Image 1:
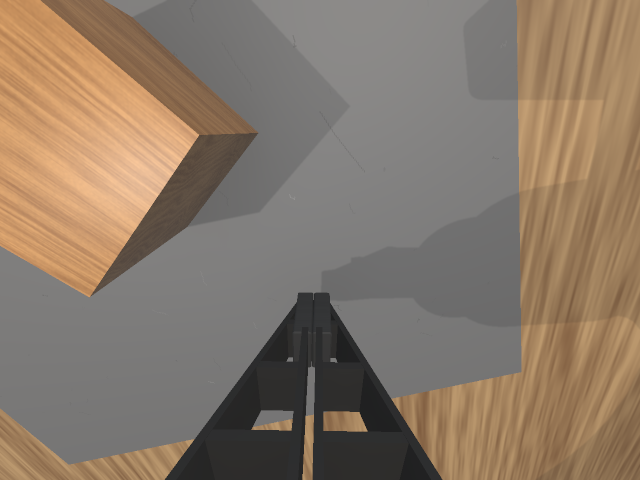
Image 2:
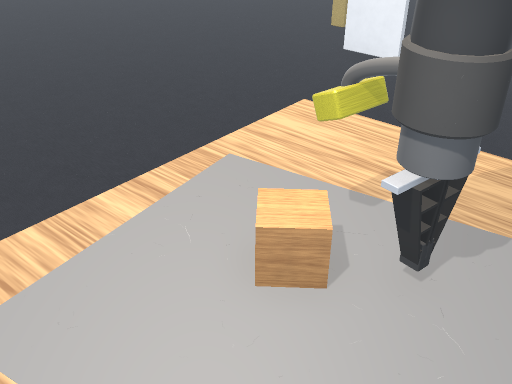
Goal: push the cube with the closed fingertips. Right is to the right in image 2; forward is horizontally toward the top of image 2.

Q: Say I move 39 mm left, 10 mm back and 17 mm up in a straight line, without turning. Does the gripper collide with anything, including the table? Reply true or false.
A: false
